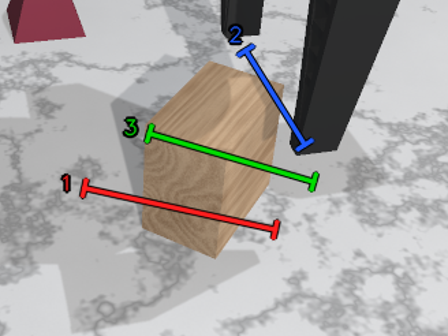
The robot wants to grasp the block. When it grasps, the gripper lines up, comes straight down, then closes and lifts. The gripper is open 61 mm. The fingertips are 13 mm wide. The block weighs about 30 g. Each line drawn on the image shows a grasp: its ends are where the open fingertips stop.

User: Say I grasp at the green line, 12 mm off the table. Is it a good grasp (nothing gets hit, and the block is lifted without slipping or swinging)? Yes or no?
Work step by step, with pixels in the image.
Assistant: Open fingertips: [149, 133] and [313, 181]
Way in: clear.
The fingers overlap it by 31 mm from their tips.
Width at the pads: 28 mm
Once gripped, the pads press on it about 5° from head-on.
Weight: about 30 g
Center of mass: [212, 156], 15 mm horizontally from the middle of where it's gripped
The pads can hold that.
Answer: Yes
